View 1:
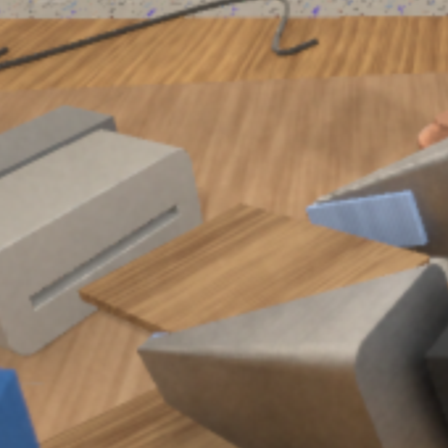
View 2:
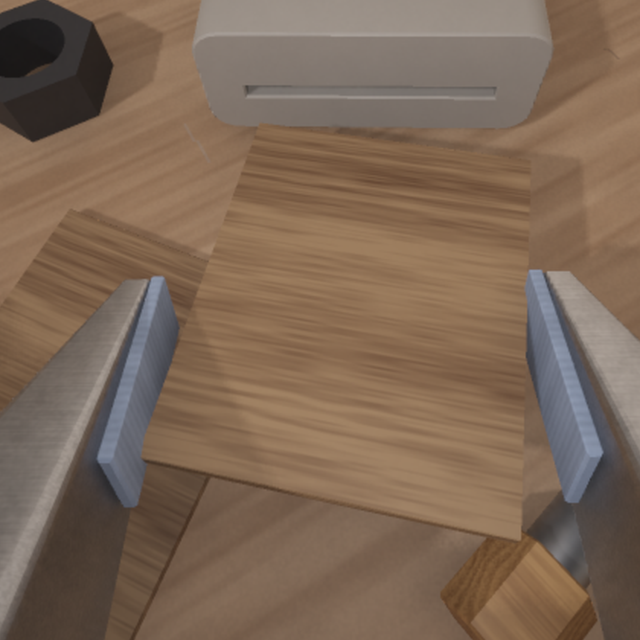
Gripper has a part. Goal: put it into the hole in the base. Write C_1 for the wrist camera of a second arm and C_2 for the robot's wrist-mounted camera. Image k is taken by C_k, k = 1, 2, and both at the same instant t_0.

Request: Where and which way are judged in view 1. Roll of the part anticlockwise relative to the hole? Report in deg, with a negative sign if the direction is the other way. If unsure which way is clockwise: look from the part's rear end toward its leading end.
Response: 0

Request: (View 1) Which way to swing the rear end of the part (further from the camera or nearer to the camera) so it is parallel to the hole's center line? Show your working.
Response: Leading end at [166, 248]
50 mm back along its center line: [286, 290]
If it were straight, that would be at [308, 291]
The difference has a component of 18.3 px nearer to the camera
At about 1.98 px/mm, that's 18.3 / 1.98 = 9.2 mm
Its rear end leans asin(9.2 / 50) = 11° that way, so its leading end points further from the camera
=> further

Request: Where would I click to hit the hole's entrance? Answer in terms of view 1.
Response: [111, 252]

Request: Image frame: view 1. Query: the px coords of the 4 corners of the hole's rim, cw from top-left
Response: [30, 298], [177, 204], [179, 214], [34, 309]

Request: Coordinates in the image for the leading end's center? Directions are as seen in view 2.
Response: [391, 145]

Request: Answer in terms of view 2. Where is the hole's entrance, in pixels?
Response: [369, 92]

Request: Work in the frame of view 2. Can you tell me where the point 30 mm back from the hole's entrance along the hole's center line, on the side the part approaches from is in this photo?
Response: [369, 198]

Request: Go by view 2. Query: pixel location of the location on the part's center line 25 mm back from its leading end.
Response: [372, 238]

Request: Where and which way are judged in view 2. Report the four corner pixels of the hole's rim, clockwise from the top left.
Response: [245, 86], [497, 88], [494, 98], [247, 96]

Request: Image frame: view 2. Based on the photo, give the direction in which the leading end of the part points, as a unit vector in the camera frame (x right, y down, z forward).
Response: [0.20, -0.80, 0.57]

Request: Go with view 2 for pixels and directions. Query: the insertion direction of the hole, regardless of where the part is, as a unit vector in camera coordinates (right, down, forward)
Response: [0.03, -0.86, 0.51]

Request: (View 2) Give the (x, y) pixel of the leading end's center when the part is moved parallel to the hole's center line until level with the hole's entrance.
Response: [390, 81]

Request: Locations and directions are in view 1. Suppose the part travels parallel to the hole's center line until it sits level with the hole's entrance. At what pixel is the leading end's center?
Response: [120, 233]

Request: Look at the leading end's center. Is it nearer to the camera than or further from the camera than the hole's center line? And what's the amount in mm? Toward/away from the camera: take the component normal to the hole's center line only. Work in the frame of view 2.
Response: 3.9 mm nearer
